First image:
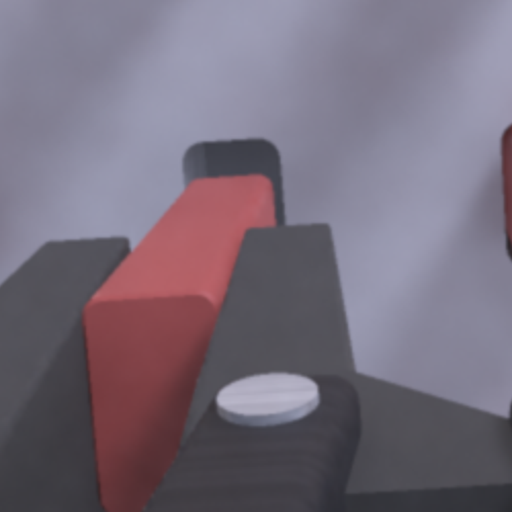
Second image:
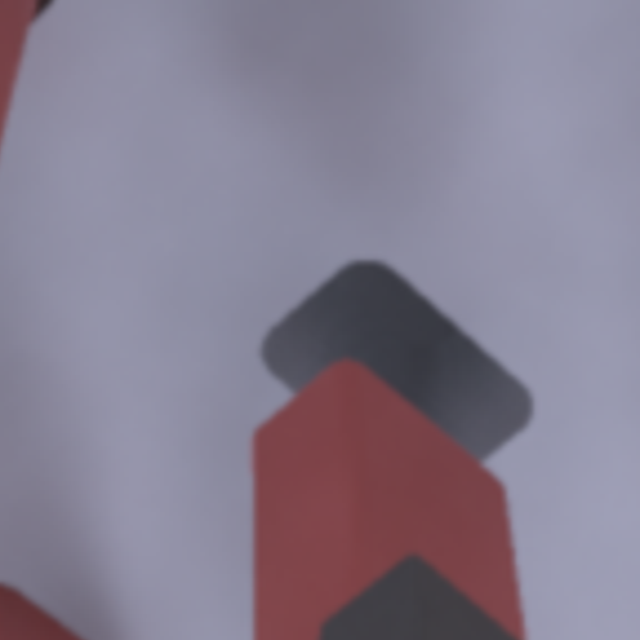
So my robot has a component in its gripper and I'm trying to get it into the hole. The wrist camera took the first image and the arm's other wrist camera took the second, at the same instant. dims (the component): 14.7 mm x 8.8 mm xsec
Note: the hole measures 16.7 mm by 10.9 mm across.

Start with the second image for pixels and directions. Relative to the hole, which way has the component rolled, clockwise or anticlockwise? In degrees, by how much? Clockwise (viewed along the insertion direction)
0 degrees
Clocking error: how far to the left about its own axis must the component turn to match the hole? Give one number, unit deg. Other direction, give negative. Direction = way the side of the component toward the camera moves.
0
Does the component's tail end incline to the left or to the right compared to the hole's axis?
Right
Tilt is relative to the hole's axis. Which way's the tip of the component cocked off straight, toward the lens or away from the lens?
Toward
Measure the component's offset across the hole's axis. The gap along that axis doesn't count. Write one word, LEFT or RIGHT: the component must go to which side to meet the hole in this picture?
RIGHT
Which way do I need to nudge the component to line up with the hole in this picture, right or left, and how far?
Right, 1 mm
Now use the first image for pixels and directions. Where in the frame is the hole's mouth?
(235, 214)
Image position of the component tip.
(234, 247)
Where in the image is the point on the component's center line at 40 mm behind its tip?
(177, 365)
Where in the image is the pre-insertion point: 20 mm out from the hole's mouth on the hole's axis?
(215, 263)
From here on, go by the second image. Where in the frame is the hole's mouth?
(398, 379)
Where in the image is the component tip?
(379, 464)
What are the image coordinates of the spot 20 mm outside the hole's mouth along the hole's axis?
(403, 558)
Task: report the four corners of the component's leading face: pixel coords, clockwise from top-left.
(241, 438), (346, 349), (515, 489), (411, 572)
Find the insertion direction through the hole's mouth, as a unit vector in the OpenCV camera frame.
[0.00, -0.57, 0.82]
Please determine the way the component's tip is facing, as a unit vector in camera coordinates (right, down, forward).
[-0.04, -0.60, 0.80]
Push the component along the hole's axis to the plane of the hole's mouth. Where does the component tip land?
(378, 376)
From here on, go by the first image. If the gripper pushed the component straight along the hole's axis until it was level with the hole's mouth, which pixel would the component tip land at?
(243, 223)
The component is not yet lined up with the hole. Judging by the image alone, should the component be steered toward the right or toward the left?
Toward the left
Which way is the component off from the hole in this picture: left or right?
right
